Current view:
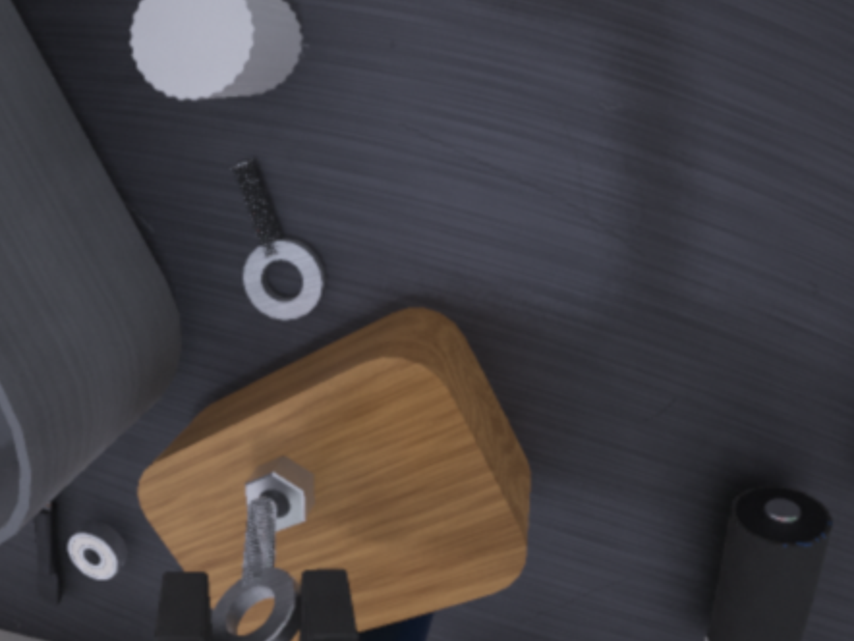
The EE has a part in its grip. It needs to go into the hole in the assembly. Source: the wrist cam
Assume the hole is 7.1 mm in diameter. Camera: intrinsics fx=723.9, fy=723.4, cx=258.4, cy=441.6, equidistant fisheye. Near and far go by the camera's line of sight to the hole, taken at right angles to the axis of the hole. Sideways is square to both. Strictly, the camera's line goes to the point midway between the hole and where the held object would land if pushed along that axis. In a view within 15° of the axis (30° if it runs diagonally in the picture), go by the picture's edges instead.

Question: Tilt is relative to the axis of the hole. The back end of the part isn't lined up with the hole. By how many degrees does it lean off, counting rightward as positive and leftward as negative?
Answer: +19°
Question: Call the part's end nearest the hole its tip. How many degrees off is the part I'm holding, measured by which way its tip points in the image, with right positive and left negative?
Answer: -19°
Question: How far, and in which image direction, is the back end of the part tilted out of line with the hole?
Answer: 19° to the right
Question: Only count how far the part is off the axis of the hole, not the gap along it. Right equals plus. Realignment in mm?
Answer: 1.7 mm
